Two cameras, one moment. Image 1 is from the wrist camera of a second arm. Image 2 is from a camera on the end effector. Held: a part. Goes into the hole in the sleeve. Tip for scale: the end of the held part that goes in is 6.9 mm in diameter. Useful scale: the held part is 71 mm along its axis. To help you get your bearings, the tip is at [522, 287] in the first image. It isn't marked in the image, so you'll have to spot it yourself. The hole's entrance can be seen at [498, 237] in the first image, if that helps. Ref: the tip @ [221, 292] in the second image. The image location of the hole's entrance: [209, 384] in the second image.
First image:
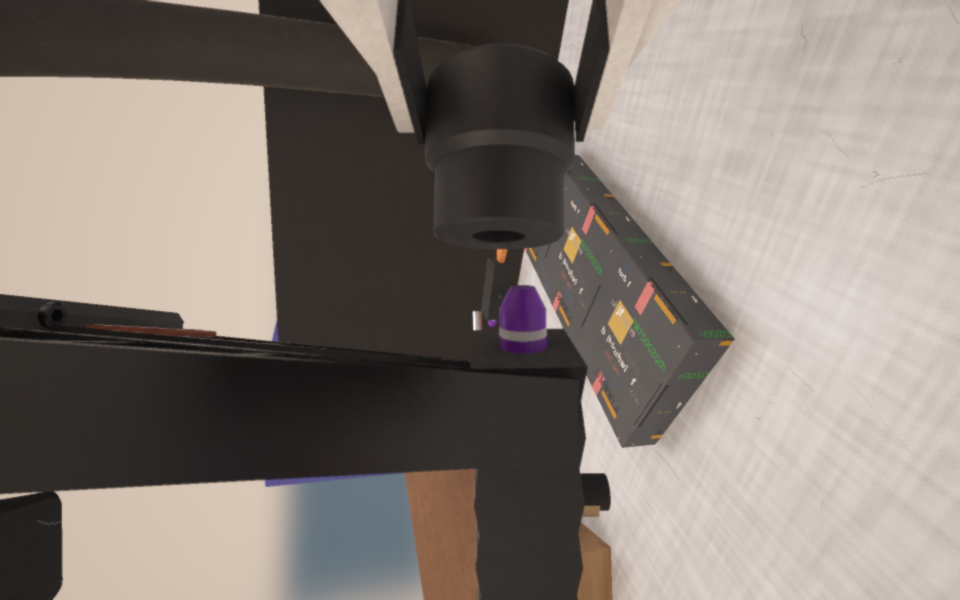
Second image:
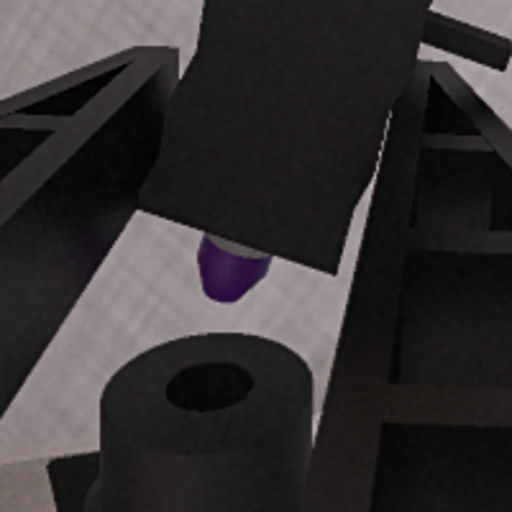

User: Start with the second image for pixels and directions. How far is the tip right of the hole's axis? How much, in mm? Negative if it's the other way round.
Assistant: +0.9

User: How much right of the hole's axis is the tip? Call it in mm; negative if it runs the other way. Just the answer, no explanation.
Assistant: +0.9

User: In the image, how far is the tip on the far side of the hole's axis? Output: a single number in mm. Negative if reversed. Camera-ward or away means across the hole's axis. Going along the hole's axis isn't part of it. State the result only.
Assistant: +3.5

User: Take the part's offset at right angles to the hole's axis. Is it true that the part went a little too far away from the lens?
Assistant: Yes

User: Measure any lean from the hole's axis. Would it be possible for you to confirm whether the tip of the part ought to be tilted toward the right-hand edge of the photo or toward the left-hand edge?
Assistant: It ought to be tilted toward the right-hand edge.

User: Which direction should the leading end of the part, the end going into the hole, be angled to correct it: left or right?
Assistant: right
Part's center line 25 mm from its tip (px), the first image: [523, 444]
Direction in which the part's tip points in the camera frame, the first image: [-0.02, -0.98, -0.19]
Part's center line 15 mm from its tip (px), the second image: [272, 151]
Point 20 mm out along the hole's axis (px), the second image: [212, 183]
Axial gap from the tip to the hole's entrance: 7.4 mm
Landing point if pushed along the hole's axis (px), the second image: [220, 363]
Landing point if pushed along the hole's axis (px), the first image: [523, 237]
